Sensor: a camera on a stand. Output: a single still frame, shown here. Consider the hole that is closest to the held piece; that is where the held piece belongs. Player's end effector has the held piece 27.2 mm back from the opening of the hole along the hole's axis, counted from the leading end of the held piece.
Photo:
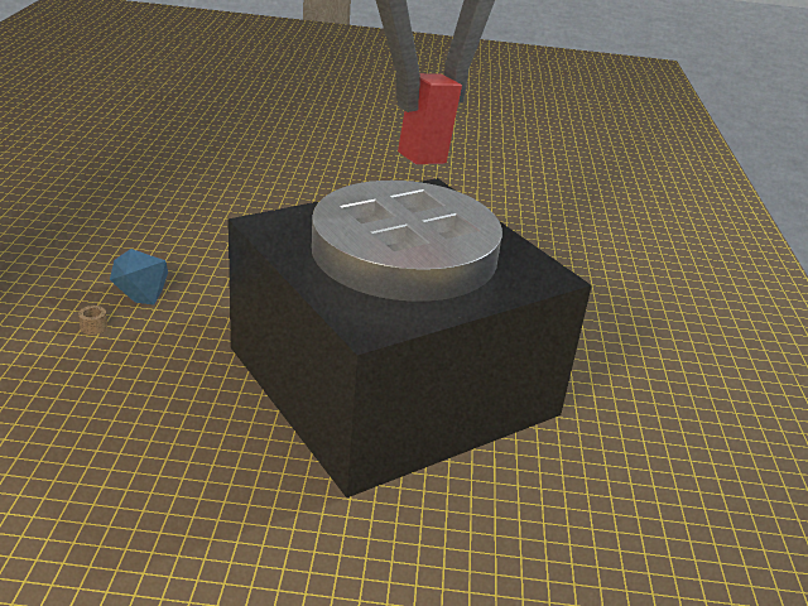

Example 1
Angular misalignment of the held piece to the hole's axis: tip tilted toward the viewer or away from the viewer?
Toward
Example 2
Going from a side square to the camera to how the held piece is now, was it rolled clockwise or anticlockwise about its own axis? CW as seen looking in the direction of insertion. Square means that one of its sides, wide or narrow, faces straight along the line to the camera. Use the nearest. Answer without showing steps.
Anticlockwise
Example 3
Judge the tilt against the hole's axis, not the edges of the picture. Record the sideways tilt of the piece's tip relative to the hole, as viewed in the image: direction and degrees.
Left, 4°
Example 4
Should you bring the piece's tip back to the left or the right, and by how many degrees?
The right, 4°
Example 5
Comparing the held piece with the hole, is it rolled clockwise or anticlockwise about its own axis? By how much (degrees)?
Clockwise, 2°
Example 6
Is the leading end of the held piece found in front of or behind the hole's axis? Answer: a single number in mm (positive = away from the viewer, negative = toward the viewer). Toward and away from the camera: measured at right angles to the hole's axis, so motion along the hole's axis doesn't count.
0
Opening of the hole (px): (418, 200)
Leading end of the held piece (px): (421, 158)
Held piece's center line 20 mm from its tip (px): (427, 124)
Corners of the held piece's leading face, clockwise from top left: (399, 152), (426, 152), (444, 163), (416, 164)
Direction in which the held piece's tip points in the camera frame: [-0.16, 0.87, 0.46]
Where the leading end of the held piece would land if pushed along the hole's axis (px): (417, 201)
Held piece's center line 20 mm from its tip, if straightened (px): (425, 125)
